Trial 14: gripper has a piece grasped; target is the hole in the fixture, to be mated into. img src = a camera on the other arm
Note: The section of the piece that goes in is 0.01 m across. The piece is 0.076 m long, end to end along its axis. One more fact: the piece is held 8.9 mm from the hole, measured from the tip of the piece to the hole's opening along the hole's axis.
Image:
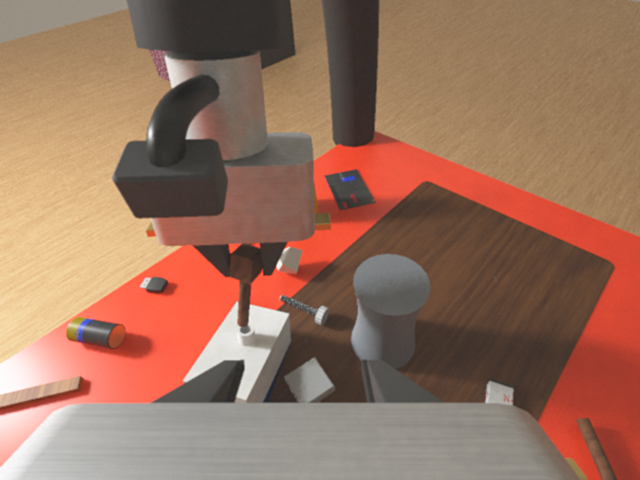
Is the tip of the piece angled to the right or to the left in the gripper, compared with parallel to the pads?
Left
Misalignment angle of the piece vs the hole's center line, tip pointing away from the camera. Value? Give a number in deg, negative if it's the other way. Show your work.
If it were straight, the piece would be seen about 43° from end-on
It's seen about 45° from end-on
Its tail end leans 45 - 43 = 2° further from the camera, so its tip points nearer to the camera
=> -2
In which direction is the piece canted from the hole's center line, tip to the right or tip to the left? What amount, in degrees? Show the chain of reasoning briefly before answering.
Tip at (242, 323)
50 mm back along its center line: (245, 277)
If it were straight, that would be at (235, 279)
The difference has a component of 10.6 px to the right
At about 1.29 px/mm, that's 10.6 / 1.29 = 8.2 mm
Its tail end leans asin(8.2 / 50) = 9° that way, so its tip points to the left
=> 9° left
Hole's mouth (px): (245, 329)
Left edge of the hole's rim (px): (239, 330)
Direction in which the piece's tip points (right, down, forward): [-0.16, 0.84, 0.52]
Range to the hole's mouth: 33.9 cm
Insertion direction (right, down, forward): [0.00, 0.81, 0.58]
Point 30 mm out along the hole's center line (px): (241, 305)
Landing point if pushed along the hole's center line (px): (244, 329)
